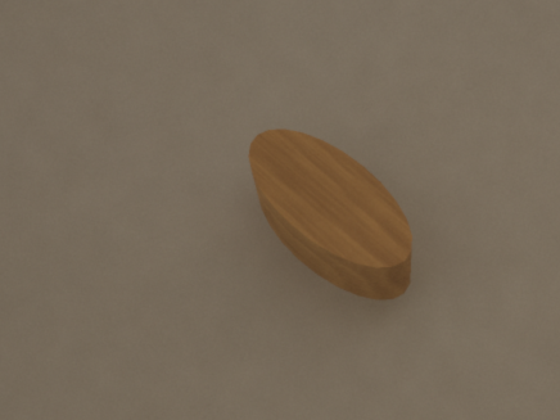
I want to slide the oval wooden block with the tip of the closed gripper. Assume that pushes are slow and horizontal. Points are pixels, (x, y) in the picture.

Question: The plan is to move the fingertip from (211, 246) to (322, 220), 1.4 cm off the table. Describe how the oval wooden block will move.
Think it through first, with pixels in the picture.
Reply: In the picture, it goes mostly right.
The center of mass is at (330, 213).
The push's line passes through the center of mass.
Pushing right, through the center of mass, slides it with almost no turn.
Answer: It slides along with almost no turn.
